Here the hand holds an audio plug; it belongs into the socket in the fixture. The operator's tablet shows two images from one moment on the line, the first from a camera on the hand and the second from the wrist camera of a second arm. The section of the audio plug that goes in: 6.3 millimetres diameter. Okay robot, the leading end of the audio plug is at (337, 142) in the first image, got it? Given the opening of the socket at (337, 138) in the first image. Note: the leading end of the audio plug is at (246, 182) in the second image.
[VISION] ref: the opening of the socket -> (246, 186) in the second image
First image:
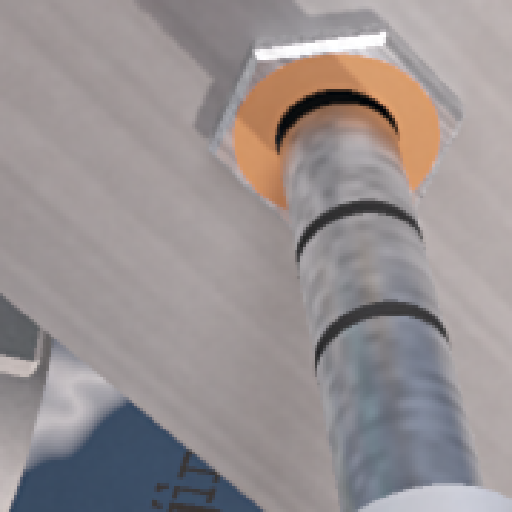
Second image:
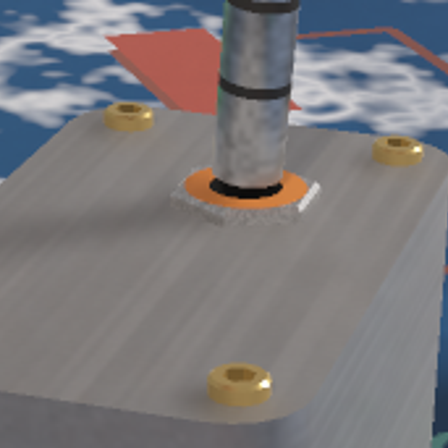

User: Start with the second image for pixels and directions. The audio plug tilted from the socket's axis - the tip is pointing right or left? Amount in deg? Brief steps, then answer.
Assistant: Tip at (246, 182)
10 mm back along its center line: (255, 74)
If it were straight, that would be at (248, 70)
The difference has a component of 7.6 px right
At about 11.59 px/mm, that's 7.6 / 11.59 = 0.7 mm
Its tail end leans asin(0.7 / 10) = 4° that way, so its tip points left
So: 4 degrees left
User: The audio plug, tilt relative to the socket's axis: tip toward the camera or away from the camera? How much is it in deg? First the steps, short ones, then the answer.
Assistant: If it were straight, the audio plug would be seen about 70° from end-on
It's seen about 66° from end-on
Its tail end leans 70 - 66 = 4° toward the camera, so its tip points away from the camera
So: 4 degrees away
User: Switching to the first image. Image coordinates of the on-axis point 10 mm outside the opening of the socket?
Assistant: (342, 261)
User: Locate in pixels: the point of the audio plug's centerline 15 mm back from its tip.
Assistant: (377, 331)
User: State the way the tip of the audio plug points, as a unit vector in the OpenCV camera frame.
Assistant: [-0.19, -0.59, 0.78]
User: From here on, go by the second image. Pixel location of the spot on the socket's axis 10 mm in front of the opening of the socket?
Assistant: (248, 75)
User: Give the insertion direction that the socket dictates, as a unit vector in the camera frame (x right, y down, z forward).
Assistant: [-0.05, 0.83, 0.55]
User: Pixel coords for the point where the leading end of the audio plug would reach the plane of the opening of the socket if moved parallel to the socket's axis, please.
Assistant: (246, 186)
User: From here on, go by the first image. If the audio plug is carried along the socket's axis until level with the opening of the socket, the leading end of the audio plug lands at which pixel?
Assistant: (336, 138)
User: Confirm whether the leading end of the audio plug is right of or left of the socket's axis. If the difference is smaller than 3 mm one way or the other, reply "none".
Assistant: none
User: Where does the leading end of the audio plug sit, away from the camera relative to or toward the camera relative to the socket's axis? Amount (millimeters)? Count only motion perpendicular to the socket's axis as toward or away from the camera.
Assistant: 0.0 mm
